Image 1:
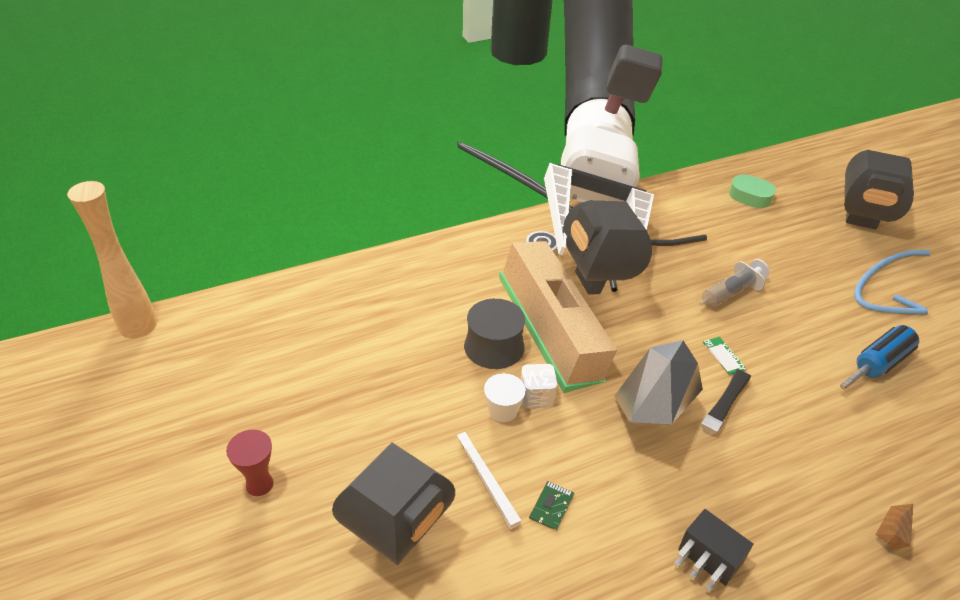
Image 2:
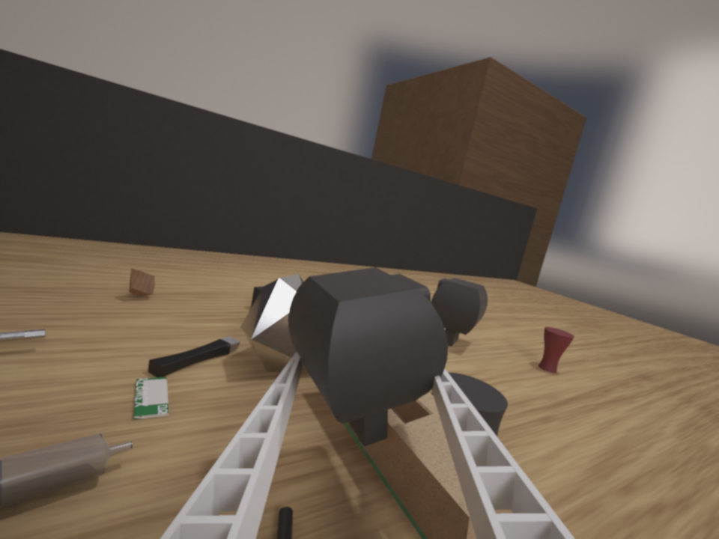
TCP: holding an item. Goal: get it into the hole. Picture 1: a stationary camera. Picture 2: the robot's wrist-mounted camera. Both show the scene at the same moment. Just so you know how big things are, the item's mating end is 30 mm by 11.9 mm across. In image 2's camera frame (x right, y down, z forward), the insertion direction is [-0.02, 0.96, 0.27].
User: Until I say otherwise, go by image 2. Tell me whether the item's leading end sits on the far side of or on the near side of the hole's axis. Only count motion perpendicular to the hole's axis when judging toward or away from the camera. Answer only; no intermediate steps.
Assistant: Near side

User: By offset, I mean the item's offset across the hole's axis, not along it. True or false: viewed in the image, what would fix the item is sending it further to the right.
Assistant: True

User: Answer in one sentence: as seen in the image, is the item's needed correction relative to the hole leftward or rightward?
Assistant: Its needed correction is rightward.

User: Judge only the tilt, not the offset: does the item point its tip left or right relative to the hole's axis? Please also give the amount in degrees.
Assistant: Right, 2°

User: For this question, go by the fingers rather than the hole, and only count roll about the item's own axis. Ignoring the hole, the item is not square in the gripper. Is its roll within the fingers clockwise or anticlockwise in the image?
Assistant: Anticlockwise

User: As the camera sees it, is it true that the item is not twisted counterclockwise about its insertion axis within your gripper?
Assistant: No

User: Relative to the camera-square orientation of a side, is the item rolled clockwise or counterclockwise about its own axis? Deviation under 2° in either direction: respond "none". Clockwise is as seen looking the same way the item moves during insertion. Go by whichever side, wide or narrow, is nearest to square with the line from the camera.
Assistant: Counterclockwise

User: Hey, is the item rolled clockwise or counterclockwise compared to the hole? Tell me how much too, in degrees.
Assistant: Clockwise, 3°

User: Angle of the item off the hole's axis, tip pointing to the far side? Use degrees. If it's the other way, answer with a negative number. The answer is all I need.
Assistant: 0
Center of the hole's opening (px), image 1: (563, 293)
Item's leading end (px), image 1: (587, 283)
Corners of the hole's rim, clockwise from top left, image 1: (546, 280), (562, 279), (580, 305), (563, 307)
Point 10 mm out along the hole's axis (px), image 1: (566, 283)
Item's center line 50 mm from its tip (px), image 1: (608, 237)
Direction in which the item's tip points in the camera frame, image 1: [-0.26, 0.74, 0.63]
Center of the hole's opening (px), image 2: (399, 398)
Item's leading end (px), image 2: (362, 423)
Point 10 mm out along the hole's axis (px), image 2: (400, 382)
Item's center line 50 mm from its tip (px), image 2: (360, 329)
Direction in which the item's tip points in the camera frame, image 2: [0.01, 0.96, 0.26]
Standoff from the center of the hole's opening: 0.1 cm
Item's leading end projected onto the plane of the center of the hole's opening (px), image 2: (362, 424)
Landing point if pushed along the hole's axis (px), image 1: (587, 283)
